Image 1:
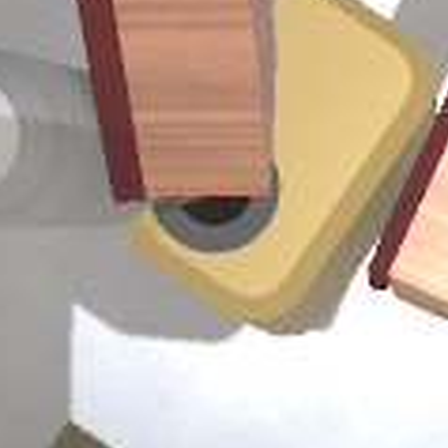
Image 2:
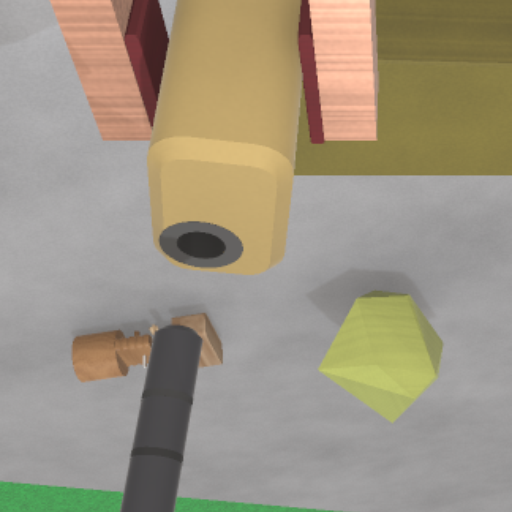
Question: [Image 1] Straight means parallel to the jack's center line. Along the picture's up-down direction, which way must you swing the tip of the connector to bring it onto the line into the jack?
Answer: Downward
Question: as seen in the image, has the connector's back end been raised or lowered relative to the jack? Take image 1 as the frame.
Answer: it's been lowered.
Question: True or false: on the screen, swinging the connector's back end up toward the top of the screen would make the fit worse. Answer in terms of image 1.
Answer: False
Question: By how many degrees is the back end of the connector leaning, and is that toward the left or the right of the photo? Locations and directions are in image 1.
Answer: 5.6°, toward the left.
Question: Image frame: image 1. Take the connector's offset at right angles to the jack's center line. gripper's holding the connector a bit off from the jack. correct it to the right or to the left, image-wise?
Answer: to the right
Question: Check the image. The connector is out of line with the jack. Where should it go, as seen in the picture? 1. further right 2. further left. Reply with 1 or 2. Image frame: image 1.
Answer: 1
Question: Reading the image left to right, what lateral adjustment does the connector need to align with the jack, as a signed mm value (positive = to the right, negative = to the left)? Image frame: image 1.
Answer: +1.0 mm
